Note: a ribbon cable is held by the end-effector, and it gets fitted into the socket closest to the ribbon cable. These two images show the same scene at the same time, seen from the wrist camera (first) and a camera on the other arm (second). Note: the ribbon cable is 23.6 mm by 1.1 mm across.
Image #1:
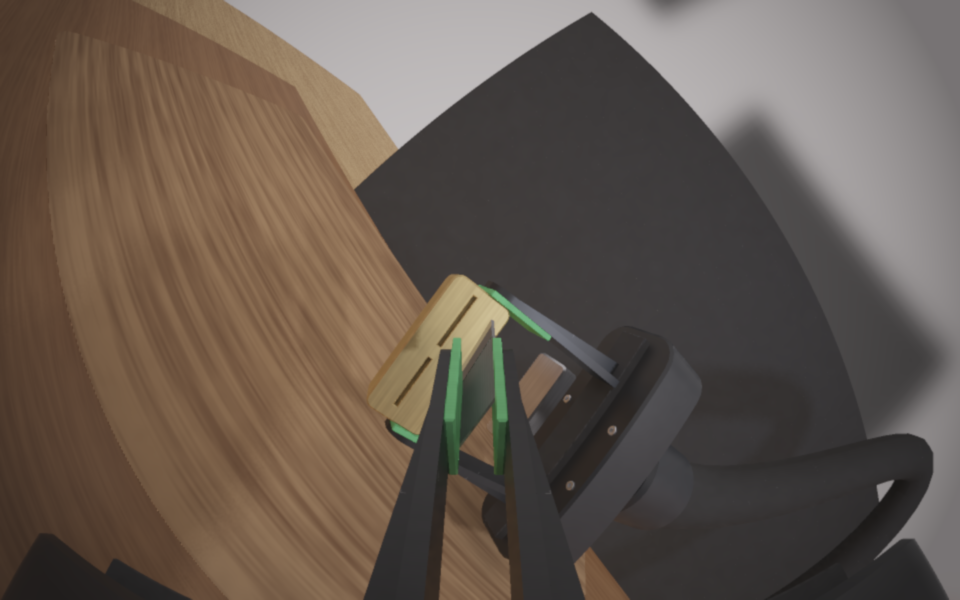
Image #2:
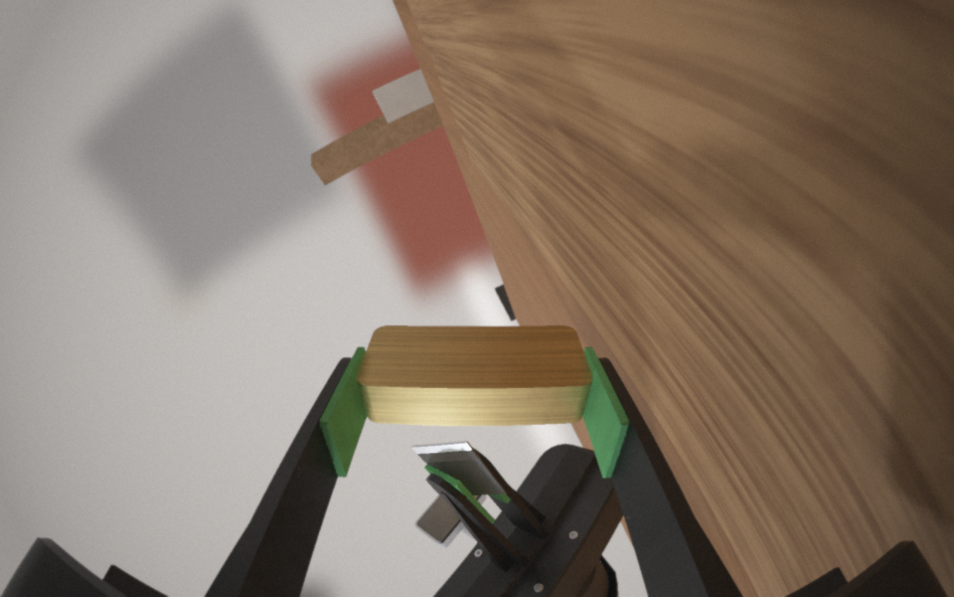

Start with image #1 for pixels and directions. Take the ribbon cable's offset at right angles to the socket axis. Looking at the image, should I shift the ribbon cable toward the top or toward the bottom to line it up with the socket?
Shift it toward the top of the image.

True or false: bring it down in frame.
False

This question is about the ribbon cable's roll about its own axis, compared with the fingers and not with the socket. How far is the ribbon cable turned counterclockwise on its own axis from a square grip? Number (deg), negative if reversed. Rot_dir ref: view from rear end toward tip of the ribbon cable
-28

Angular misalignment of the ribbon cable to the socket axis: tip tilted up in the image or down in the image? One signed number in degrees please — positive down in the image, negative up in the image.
-20

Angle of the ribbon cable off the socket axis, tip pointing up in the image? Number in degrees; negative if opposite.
20

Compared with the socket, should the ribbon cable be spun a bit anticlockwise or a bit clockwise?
clockwise

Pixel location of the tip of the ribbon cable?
(475, 347)

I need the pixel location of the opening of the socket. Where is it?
(457, 321)

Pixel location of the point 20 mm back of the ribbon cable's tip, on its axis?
(474, 384)

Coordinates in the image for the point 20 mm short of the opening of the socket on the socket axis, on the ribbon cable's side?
(467, 329)

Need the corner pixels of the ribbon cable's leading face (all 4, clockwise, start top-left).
(491, 319), (494, 320), (461, 373), (458, 372)

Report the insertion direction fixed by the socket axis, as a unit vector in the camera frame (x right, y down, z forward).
[-0.23, -0.08, 0.97]

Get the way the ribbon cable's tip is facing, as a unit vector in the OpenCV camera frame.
[0.00, -0.43, 0.90]

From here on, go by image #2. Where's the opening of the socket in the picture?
(424, 386)

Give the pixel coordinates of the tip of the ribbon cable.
(438, 444)

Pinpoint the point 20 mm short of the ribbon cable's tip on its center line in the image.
(462, 473)

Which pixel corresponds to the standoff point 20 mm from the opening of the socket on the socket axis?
(429, 425)

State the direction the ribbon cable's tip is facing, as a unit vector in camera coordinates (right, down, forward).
[-0.41, -0.81, -0.43]

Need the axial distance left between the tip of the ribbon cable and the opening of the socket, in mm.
25

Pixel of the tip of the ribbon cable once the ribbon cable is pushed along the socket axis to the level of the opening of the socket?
(432, 396)

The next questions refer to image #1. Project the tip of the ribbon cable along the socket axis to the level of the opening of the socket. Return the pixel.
(461, 334)
